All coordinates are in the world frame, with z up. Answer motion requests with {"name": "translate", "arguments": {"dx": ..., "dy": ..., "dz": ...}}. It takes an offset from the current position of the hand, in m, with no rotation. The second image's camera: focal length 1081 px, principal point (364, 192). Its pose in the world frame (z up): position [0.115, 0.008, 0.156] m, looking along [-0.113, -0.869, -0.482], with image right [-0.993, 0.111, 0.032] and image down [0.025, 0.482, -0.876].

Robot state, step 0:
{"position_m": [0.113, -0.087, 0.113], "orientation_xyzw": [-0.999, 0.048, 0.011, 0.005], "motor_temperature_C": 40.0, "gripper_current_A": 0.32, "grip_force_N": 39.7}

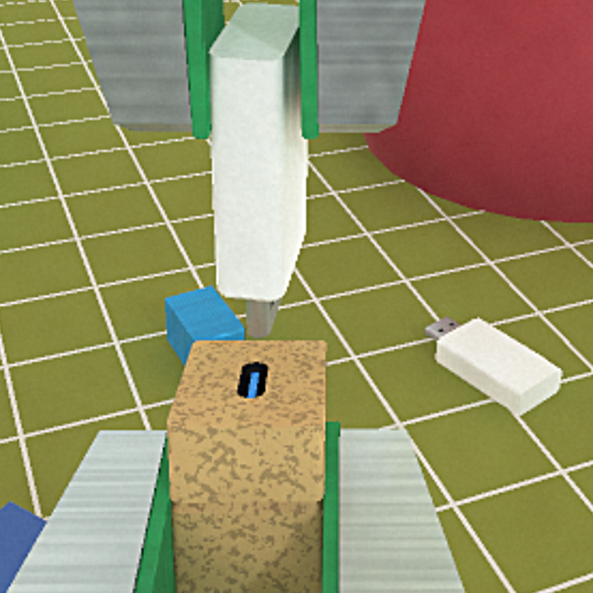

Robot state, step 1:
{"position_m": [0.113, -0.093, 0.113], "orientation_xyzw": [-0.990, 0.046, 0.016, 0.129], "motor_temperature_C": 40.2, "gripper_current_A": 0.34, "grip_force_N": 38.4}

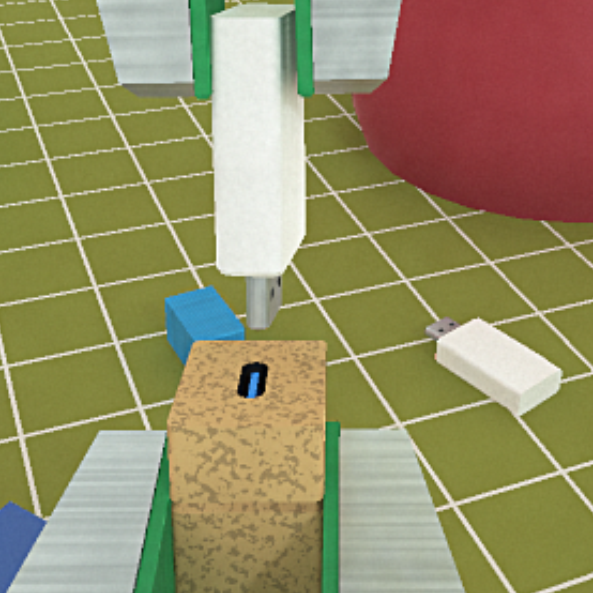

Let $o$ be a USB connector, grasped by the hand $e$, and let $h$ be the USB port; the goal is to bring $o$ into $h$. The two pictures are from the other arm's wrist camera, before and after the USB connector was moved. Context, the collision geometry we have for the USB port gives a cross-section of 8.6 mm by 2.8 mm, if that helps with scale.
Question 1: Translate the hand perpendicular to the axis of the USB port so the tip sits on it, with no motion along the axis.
{"name": "translate", "arguments": {"dx": 0.001, "dy": 0.006, "dz": 0.001}}
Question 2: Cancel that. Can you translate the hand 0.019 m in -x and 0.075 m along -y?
{"name": "translate", "arguments": {"dx": -0.019, "dy": -0.075, "dz": 0.000}}
